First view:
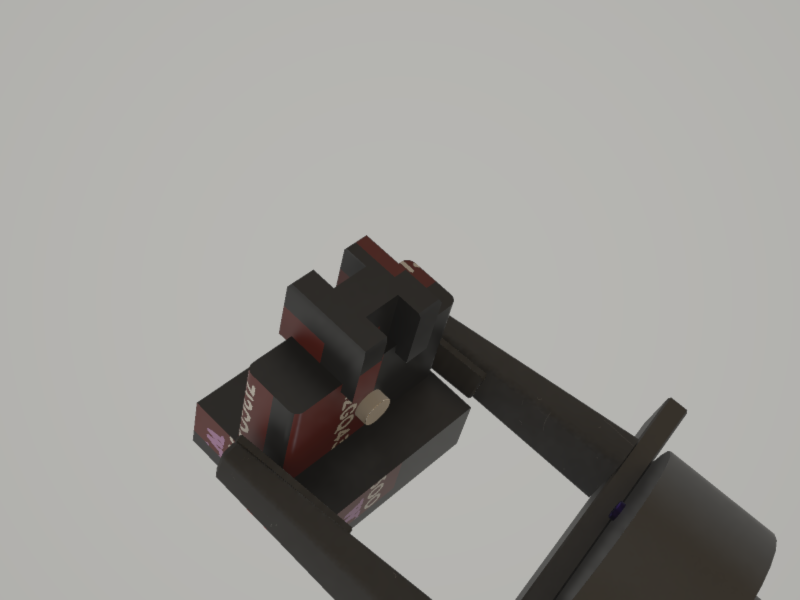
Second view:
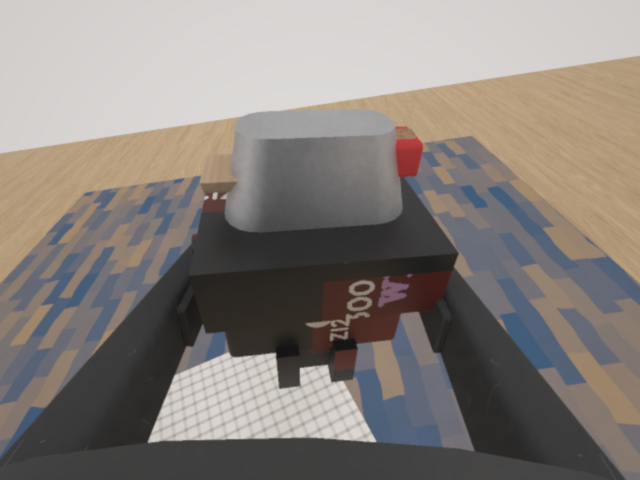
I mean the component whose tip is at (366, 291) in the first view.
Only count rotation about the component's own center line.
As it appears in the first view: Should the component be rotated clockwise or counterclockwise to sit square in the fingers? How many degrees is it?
Counterclockwise, 9°
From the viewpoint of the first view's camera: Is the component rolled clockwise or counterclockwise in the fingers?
Clockwise
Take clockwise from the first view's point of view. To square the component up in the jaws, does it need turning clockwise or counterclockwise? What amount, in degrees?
Counterclockwise, 9°
